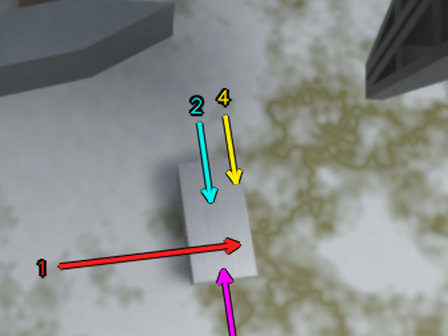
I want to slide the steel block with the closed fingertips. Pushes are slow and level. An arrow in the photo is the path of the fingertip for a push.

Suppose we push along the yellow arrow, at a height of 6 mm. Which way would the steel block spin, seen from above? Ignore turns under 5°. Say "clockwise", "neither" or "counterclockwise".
clockwise

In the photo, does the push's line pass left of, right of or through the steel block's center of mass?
Right of it

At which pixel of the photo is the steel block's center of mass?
[214, 223]

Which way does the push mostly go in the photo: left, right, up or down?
down
